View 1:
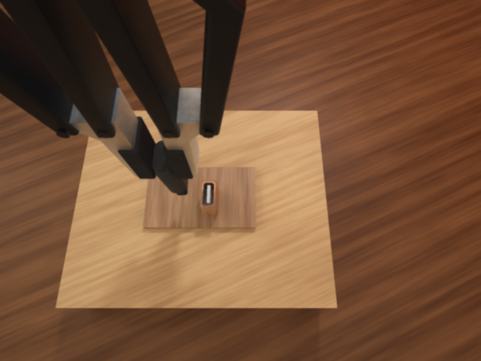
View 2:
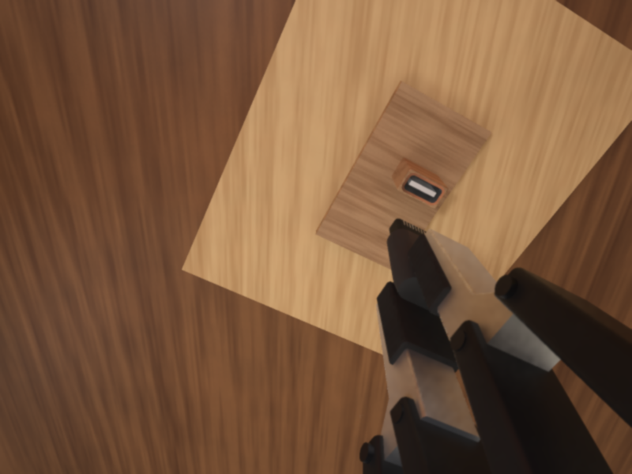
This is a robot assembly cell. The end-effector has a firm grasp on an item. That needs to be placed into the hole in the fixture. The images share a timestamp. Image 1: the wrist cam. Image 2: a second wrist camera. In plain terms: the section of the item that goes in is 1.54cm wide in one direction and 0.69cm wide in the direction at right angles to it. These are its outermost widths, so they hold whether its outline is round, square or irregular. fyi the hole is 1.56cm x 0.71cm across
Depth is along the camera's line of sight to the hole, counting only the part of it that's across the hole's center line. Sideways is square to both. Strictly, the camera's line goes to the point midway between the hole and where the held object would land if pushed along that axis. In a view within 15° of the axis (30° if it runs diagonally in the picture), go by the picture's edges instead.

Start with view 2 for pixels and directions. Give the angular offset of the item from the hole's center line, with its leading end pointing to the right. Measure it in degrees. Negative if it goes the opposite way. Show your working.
Leading end at [408, 231]
10 mm back along its center line: [412, 244]
If it were straight, that would be at [413, 242]
The difference has a component of 2.1 px to the left
At about 2.71 px/mm, that's 2.1 / 2.71 = 0.8 mm
Its rear end leans asin(0.8 / 10) = 5° that way, so its leading end points to the right
Answer: +5
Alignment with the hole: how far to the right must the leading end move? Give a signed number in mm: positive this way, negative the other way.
+12.9
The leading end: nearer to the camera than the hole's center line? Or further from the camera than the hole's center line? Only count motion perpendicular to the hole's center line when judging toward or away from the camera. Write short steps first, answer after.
View 2: leading end at [408, 231], hole at [423, 189]
View 1: leading end at [183, 183], hole at [208, 193]
Let g be the gap along the axis, d the offset away from view 2's camera, and s the offset to the right in view 2
s ≈ -12.9 mm
In view 2 it looks 11.1 mm out along the axis: 0.39 g + 0.92 d + 0.08 s = 11.1
In view 1 it looks 10.4 mm out along the axis: 0.33 g - 0.61 d - 0.72 s = 10.4
Solving: g = 15.6 mm, d = 6.6 mm
Answer: Further
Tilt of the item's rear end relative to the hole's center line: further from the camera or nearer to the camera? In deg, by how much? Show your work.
Leading end at [408, 231]
10 mm back along its center line: [412, 244]
If it were straight, that would be at [413, 242]
The difference has a component of 1.1 px further from the camera
At about 2.34 px/mm, that's 1.1 / 2.34 = 0.5 mm
Its rear end leans asin(0.5 / 10) = 3° that way, so its leading end points nearer to the camera
Answer: 3° further
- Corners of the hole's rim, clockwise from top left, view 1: [203, 182], [214, 182], [213, 204], [202, 204]
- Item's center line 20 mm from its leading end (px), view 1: [173, 171]
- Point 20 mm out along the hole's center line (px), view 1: [205, 183]
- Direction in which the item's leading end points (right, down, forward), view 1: [0.09, 0.36, 0.93]
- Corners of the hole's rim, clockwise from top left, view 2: [411, 173], [443, 190], [433, 204], [402, 188]
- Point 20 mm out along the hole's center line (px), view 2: [434, 206]
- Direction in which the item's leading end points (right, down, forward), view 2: [0.06, -0.50, 0.86]
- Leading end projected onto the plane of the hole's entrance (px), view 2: [402, 216]
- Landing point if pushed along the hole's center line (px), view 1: [187, 191]
